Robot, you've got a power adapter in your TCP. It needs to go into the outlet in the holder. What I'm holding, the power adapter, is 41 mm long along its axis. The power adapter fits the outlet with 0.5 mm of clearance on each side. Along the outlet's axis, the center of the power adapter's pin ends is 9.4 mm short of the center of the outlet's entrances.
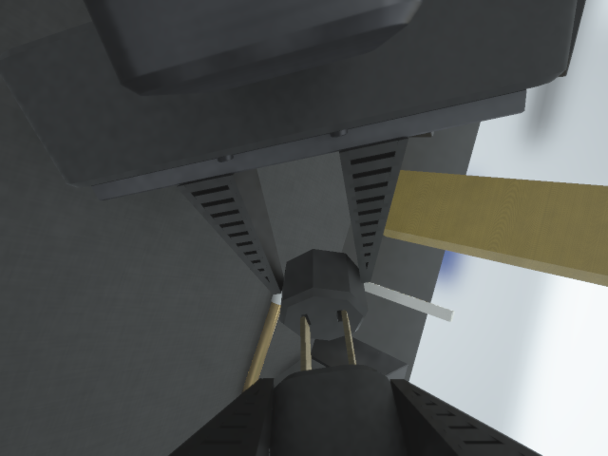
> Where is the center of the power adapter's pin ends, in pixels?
[324, 318]
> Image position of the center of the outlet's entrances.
[322, 318]
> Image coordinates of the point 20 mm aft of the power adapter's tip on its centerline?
[331, 387]
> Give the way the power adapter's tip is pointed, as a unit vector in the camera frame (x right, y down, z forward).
[-0.02, -0.63, 0.78]
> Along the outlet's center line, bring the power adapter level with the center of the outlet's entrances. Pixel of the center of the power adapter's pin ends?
[324, 293]
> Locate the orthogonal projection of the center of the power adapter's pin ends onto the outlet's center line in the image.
[323, 342]
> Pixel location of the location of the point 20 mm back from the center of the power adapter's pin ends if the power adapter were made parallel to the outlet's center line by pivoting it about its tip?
[327, 387]
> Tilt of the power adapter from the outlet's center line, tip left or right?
left
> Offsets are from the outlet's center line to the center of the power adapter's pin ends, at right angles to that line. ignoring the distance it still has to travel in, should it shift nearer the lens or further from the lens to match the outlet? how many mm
further from the lens, 14.3 mm
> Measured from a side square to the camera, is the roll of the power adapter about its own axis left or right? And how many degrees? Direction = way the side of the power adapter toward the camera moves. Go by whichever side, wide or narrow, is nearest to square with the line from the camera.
9 degrees left
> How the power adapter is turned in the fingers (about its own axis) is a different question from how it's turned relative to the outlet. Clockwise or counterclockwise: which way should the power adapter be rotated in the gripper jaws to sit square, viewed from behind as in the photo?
Clockwise
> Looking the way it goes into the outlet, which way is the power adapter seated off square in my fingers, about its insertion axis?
Counterclockwise
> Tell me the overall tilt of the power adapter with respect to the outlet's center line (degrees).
3
